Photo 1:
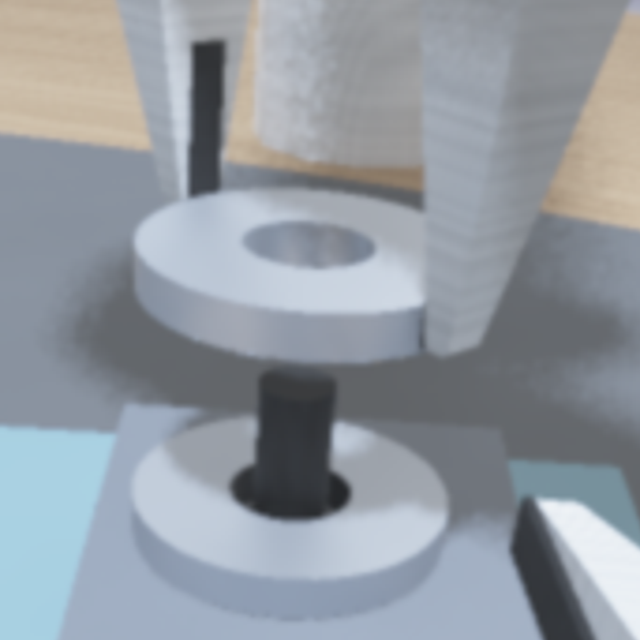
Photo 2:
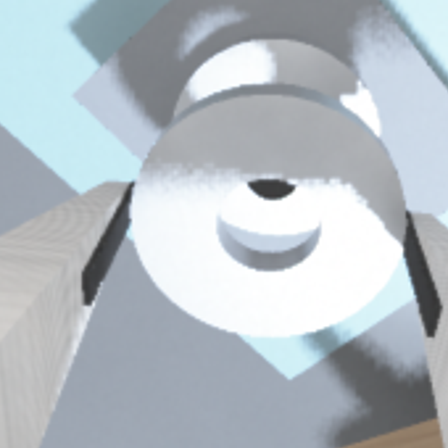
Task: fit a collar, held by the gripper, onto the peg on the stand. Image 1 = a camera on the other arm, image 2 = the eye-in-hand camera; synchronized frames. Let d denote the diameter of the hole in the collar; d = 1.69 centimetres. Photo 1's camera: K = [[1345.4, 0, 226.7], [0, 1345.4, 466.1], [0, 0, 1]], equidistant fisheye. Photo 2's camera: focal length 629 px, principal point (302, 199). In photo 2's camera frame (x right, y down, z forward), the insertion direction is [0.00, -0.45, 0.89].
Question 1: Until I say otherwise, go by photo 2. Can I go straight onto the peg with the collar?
Yes. It's lined up and straight, so slide it straight on.
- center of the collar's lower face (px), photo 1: (305, 290)
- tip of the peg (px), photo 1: (298, 382)
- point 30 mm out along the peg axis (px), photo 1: (312, 162)
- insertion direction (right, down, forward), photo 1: [-0.04, 0.87, 0.50]
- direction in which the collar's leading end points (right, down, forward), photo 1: [-0.04, 0.86, 0.50]
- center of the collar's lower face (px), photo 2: (270, 208)
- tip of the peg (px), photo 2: (272, 176)
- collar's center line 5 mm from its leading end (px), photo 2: (269, 223)
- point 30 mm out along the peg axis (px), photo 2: (264, 263)
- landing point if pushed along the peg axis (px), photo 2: (273, 176)
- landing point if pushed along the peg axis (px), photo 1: (299, 383)
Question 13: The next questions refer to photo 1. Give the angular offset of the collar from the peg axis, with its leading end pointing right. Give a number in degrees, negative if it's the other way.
0
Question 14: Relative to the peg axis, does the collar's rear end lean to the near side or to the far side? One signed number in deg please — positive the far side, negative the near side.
0
